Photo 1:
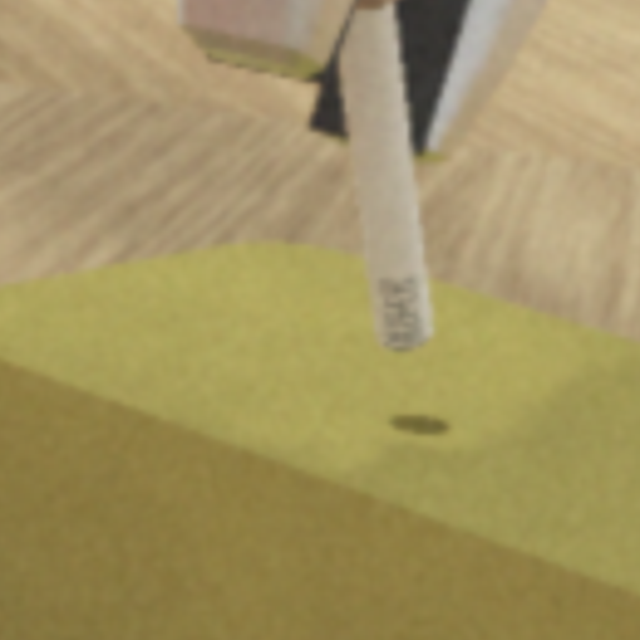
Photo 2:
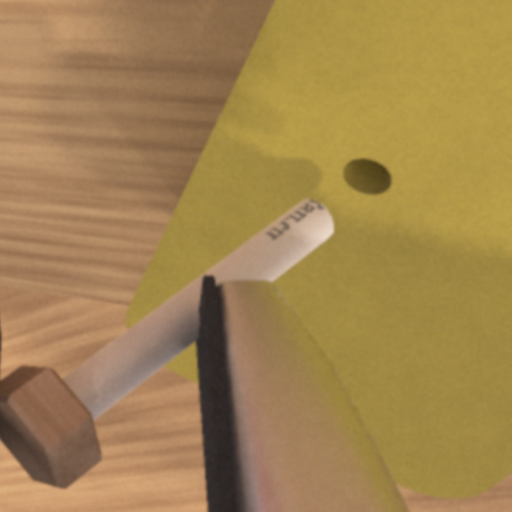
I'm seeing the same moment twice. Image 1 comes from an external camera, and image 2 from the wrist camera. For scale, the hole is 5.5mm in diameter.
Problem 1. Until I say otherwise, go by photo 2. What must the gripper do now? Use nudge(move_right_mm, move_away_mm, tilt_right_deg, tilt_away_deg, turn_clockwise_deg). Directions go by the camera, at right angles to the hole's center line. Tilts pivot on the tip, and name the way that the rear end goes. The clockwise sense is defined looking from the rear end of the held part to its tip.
nudge(3.2, 0.6, 25, -1, 0)
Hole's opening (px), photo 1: (418, 424)
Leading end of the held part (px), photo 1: (405, 340)
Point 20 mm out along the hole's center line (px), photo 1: (444, 202)
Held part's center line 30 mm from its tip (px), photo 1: (367, 45)
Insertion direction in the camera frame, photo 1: [-0.12, 0.99, 0.13]
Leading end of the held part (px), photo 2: (320, 214)
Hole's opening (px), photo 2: (367, 176)
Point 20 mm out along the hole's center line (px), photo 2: (317, 311)
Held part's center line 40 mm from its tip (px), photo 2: (33, 433)
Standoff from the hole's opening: 8.1 mm
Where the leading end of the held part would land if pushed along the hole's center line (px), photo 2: (340, 163)
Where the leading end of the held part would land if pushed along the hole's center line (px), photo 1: (394, 431)
